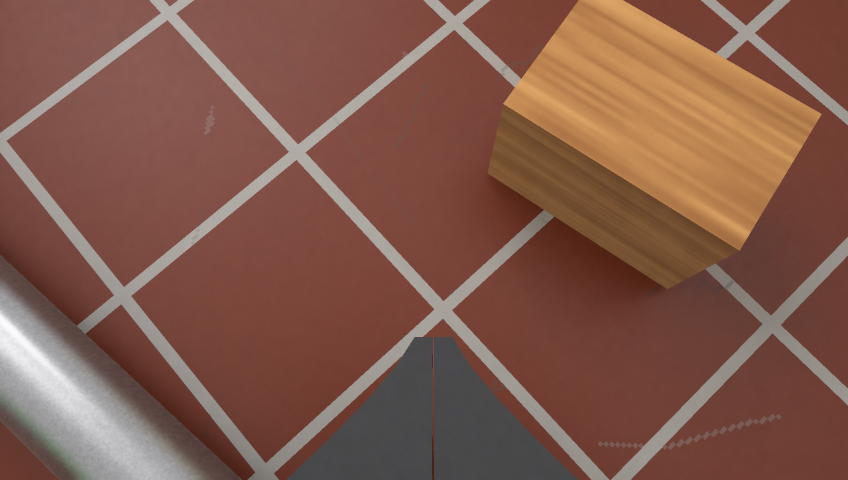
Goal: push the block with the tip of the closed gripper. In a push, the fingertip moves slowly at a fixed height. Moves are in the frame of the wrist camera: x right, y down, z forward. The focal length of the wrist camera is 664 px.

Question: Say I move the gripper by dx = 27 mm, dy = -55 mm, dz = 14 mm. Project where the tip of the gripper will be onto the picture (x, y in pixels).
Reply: (585, 46)

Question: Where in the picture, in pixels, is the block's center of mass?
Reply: (632, 147)

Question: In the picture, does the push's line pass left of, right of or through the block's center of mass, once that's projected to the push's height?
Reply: Left of it

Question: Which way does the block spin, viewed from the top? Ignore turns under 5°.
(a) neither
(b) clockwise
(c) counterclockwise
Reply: b

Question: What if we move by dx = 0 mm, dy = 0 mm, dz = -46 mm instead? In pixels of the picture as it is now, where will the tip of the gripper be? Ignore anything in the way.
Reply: (440, 477)

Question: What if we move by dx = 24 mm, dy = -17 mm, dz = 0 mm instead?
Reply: (586, 265)

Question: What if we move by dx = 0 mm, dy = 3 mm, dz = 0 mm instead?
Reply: (433, 391)
